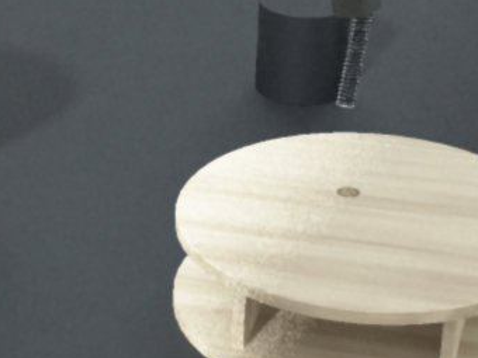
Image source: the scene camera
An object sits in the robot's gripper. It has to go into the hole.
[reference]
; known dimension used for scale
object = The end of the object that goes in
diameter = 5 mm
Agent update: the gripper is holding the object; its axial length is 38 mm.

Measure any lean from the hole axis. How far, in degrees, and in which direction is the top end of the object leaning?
8° to the right
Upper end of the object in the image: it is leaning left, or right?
right
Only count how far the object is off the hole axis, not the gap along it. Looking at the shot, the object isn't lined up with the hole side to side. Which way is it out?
Left
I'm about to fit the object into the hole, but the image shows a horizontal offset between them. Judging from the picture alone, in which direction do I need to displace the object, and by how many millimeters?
Right, 2.4 mm.
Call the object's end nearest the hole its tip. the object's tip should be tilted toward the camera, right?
no
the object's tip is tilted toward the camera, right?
yes
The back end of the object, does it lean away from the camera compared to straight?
Yes
